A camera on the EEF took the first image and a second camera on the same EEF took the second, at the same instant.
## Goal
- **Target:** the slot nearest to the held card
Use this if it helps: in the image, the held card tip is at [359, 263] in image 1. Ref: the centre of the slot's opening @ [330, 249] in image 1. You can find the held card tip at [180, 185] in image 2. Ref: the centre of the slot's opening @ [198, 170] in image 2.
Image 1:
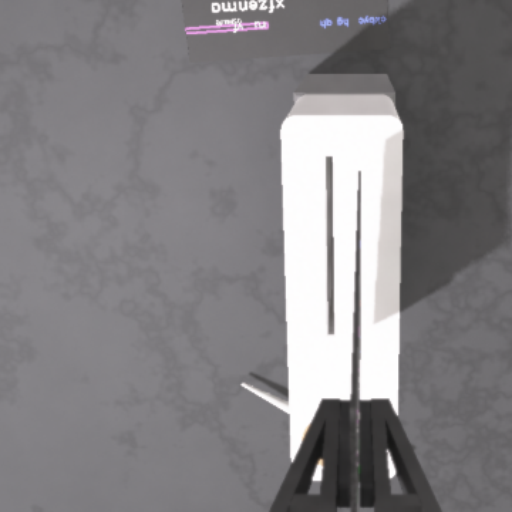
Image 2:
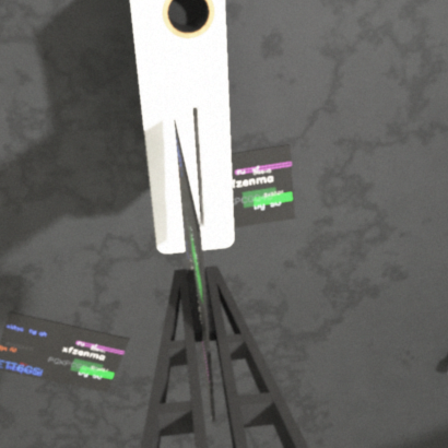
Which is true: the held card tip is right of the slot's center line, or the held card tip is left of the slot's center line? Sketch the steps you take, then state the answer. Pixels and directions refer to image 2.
Tip at [180, 185], slot at [198, 170]
Gap along the axis ≈ 10.3 mm
Pushed straight in, it lands at [178, 172]
Its miss has a component of 20.5 px left
Scale that way ≈ 2.47 px/mm
Offset = 20.5 / 2.47 = 8.3 mm
So: Left
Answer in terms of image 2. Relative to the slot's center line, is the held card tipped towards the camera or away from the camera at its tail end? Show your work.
If it were straight, the held card would be seen about 30° from end-on
It's seen about 24° from end-on
Its tail end leans 30 - 24 = 6° towards the camera, so its tip points away from the camera
So: Towards
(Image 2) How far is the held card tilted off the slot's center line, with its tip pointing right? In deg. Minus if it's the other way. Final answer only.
-1
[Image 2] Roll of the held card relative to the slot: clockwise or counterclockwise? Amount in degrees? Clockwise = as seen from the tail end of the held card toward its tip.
0 degrees
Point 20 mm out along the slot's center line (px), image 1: [327, 279]
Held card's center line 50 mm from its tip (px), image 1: [357, 389]
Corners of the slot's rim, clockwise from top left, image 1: [325, 157], [333, 157], [334, 334], [327, 334]
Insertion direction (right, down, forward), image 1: [0.00, -0.26, 0.97]
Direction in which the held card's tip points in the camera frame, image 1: [0.02, -0.35, 0.94]
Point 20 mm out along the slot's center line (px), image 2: [204, 196]
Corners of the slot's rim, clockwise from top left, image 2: [192, 108], [197, 108], [205, 226], [200, 227]
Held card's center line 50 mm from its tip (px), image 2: [192, 253]
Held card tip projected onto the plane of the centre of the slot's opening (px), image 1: [359, 249]
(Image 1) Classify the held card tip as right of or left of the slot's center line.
Right
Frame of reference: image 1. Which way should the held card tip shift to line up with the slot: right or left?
Left
